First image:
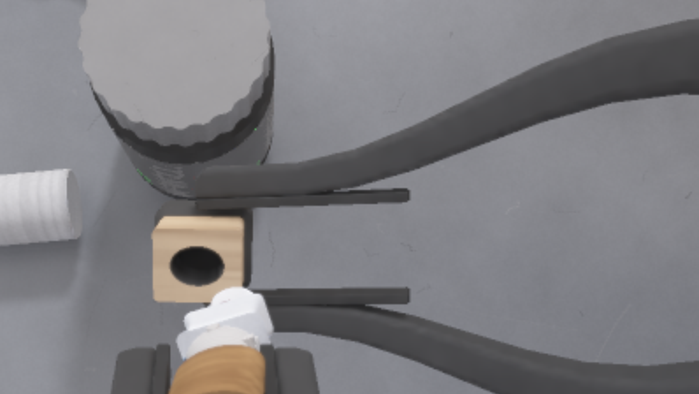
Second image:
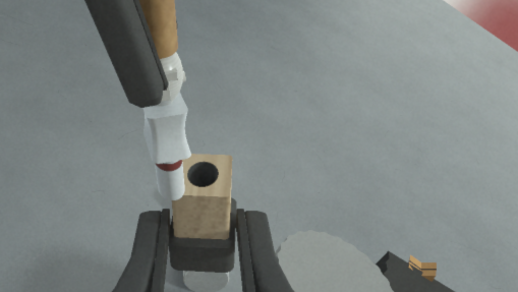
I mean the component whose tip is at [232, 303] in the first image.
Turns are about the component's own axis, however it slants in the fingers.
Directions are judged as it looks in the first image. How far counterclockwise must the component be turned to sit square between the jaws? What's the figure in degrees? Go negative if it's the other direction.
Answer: -19
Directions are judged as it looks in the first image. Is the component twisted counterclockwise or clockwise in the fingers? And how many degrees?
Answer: 19° counterclockwise
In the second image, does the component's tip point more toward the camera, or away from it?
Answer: away
